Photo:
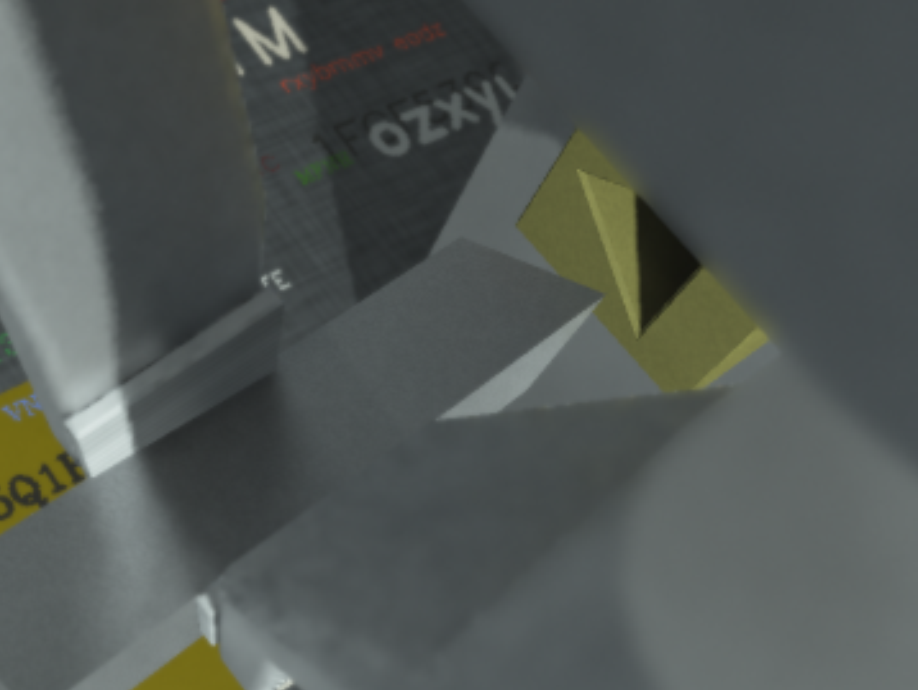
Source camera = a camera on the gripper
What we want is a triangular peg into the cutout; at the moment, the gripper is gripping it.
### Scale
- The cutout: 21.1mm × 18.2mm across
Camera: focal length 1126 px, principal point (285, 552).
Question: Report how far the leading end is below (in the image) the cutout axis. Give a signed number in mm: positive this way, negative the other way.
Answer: -1.3
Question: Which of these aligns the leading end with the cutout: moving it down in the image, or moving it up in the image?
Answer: Down
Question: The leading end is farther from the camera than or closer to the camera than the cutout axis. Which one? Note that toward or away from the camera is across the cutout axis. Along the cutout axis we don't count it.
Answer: Farther
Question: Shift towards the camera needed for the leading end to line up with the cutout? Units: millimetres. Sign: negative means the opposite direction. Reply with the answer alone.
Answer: 2.4
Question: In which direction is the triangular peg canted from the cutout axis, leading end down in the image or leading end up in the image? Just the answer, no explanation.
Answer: Up
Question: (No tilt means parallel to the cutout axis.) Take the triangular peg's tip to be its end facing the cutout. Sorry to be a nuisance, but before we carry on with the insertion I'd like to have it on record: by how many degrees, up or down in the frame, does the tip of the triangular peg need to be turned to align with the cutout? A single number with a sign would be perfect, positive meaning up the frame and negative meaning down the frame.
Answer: -3°
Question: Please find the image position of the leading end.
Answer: (528, 308)
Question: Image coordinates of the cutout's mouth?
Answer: (648, 247)
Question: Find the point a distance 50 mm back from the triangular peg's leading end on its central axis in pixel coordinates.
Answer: (201, 541)
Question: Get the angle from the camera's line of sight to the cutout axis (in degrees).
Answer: 44 degrees
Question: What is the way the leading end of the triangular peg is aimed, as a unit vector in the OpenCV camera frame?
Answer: [0.73, -0.55, 0.41]
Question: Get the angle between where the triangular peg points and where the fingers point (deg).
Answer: 77 degrees
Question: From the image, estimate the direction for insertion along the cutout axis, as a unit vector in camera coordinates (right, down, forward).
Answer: [0.76, -0.51, 0.40]
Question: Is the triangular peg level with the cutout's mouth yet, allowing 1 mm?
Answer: No
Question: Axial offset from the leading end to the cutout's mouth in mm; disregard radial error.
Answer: 18.4 mm
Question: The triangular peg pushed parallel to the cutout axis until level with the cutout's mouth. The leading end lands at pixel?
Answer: (630, 246)
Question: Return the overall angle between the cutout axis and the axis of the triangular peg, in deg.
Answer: 3 degrees
